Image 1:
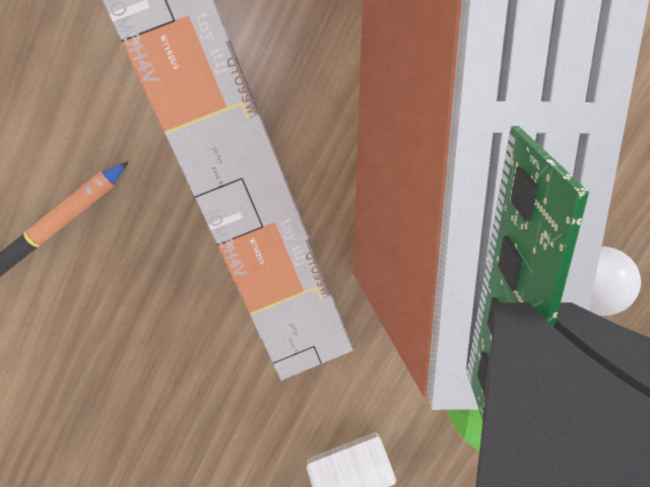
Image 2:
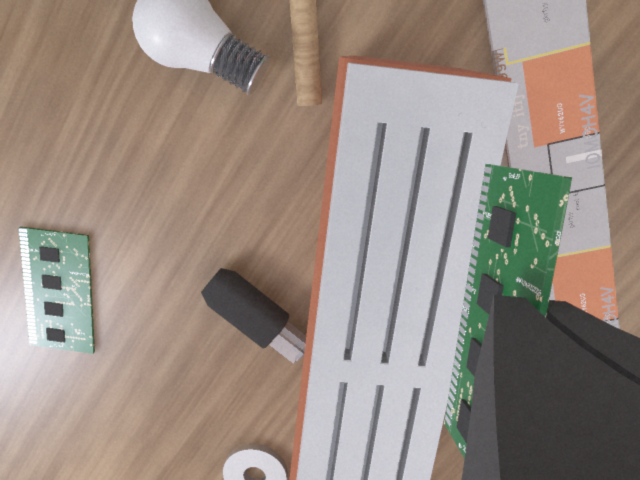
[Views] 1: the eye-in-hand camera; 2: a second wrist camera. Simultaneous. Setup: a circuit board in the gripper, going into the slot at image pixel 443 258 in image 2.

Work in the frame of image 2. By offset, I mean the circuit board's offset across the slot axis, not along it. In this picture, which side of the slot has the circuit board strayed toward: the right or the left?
It has strayed toward the right.
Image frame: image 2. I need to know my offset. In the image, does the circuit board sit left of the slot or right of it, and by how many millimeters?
Right of it, 2.4 mm
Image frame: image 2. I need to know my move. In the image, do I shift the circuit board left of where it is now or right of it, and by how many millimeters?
Left of it, 2.4 mm
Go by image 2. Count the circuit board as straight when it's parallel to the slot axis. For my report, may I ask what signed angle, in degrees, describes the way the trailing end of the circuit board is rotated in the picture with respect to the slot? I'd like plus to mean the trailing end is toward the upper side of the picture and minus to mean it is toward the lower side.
+8°
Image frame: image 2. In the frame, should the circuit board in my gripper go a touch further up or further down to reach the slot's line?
up
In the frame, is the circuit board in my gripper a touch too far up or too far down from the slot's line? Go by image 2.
down
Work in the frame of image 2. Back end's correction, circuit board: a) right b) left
b
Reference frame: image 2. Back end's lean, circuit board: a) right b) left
a
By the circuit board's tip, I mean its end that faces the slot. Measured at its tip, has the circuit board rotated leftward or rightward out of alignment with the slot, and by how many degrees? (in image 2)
Leftward, 3°
